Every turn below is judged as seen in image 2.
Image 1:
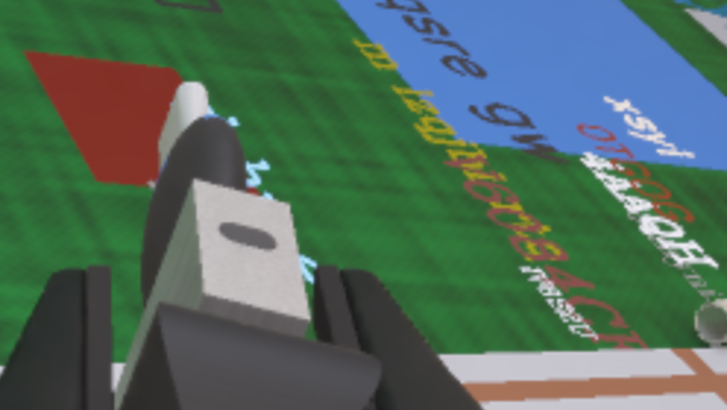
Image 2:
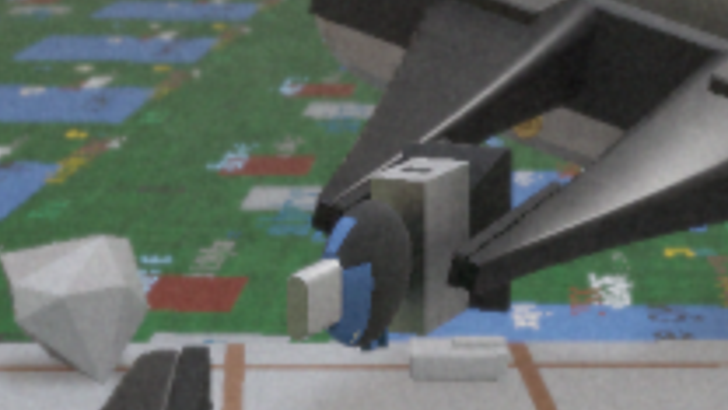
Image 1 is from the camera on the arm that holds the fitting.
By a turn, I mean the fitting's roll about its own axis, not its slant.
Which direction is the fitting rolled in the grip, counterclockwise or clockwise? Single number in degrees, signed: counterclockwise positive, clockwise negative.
17
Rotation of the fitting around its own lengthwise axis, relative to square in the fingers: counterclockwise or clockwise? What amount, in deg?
Counterclockwise, 17°
